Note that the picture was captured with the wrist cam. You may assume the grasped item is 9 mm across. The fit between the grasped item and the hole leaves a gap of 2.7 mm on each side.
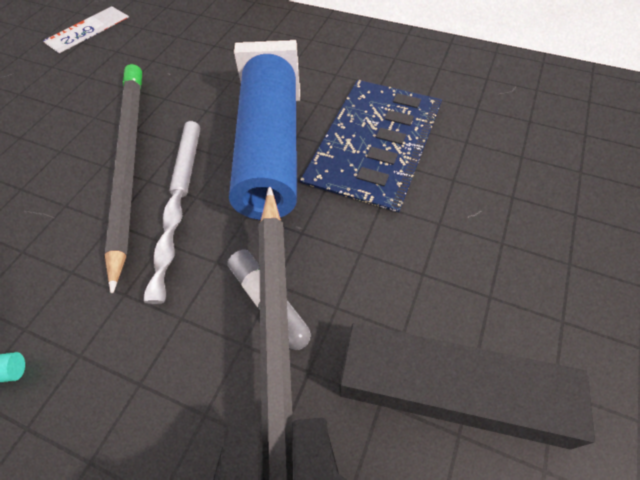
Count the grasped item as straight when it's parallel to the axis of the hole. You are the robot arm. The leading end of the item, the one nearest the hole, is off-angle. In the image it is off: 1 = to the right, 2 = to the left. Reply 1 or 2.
2
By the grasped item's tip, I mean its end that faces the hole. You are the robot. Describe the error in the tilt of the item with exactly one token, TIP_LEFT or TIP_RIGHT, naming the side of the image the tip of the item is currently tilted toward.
TIP_LEFT
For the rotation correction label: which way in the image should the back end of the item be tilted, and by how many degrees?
Left, 3°
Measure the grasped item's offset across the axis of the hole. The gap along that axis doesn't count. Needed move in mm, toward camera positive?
-7.8 mm
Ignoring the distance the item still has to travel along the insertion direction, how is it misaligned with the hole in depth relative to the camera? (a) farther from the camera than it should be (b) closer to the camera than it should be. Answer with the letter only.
b
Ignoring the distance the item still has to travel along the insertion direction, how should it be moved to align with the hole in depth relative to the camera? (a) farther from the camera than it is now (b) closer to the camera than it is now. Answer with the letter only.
a
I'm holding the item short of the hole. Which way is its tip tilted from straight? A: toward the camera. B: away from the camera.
A
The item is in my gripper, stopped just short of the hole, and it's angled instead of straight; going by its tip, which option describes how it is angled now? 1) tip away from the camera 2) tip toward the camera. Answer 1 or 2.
2
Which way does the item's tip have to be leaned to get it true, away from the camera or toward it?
Away
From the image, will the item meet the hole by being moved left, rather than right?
Yes
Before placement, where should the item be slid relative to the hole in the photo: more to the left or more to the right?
It should be slid more to the left.
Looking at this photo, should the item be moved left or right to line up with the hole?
It should be moved left.
